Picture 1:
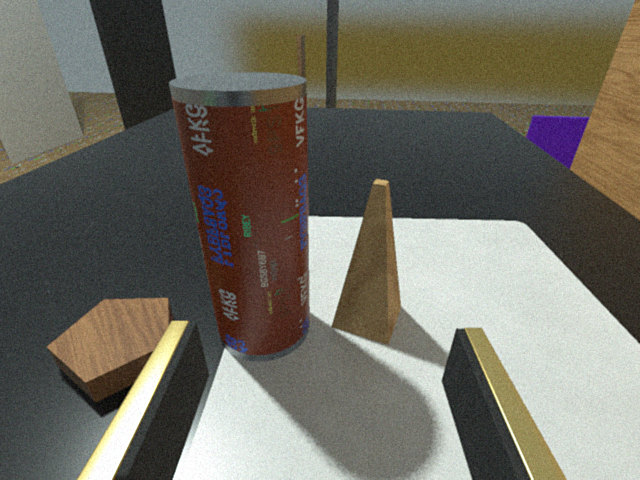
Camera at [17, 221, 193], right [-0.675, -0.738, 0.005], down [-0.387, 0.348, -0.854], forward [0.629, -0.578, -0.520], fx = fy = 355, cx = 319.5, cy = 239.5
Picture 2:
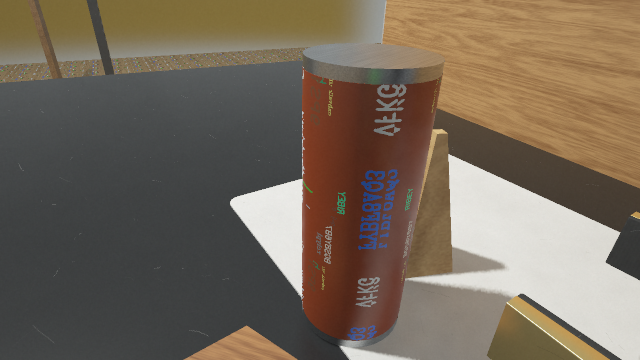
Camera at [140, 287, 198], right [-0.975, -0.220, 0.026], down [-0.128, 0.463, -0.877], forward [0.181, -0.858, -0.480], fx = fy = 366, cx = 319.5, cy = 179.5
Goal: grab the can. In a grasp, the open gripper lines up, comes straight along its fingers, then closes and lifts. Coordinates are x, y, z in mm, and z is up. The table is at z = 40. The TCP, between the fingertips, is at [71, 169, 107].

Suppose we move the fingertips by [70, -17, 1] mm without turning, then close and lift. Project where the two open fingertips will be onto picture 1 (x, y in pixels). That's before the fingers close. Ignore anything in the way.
[165, 240] and [329, 243]

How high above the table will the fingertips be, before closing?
68 mm

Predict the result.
It slips out as the fingers close.

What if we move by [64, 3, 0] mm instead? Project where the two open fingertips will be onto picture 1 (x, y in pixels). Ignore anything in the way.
[125, 264] and [304, 267]

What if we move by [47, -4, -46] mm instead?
[180, 355] and [341, 358]

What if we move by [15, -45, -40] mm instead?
[292, 338] and [453, 342]

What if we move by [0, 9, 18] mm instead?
[160, 320] and [442, 327]
